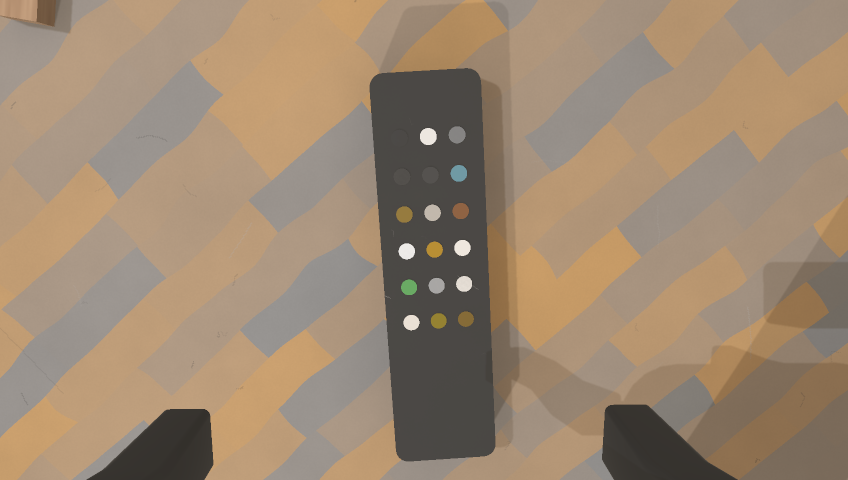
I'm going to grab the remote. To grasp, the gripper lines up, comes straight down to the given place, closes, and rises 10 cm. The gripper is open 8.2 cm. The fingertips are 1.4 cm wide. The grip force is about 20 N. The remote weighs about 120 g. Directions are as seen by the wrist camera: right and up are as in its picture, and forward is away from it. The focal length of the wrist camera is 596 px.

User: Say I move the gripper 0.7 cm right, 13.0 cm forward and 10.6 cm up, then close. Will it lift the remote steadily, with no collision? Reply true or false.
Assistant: true

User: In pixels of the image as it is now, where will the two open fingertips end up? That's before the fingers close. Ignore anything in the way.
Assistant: [337, 88] and [528, 89]

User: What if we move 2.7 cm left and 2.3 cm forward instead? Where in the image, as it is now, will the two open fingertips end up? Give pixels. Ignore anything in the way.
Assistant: [137, 407] and [469, 404]

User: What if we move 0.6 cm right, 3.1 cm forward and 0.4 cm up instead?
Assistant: [276, 384] and [589, 382]

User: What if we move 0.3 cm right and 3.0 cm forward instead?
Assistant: [266, 401] and [582, 397]

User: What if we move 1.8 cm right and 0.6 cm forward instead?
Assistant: [305, 430] and [678, 426]
